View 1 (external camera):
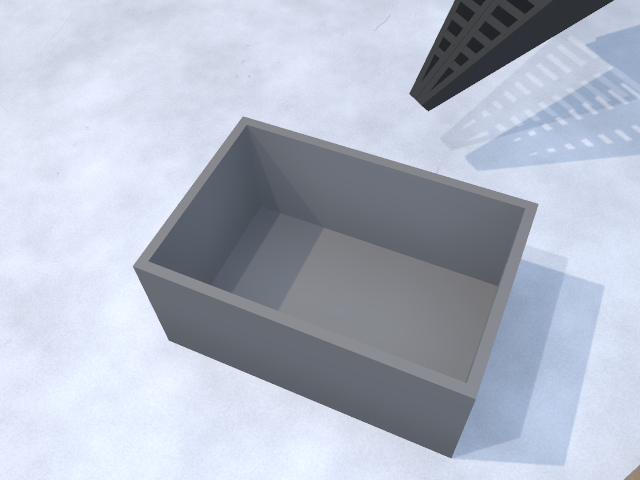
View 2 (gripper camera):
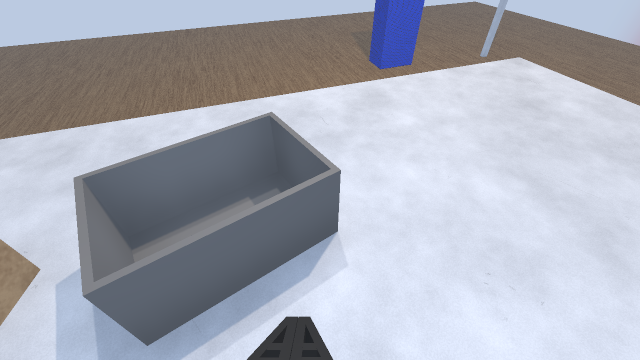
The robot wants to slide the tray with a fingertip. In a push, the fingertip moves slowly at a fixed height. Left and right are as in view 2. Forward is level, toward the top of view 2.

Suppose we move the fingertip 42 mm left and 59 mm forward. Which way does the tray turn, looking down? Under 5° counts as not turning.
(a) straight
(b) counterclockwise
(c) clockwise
a

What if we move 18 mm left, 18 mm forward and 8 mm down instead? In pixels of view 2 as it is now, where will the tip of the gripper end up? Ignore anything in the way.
(262, 291)

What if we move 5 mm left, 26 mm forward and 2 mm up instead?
(289, 265)
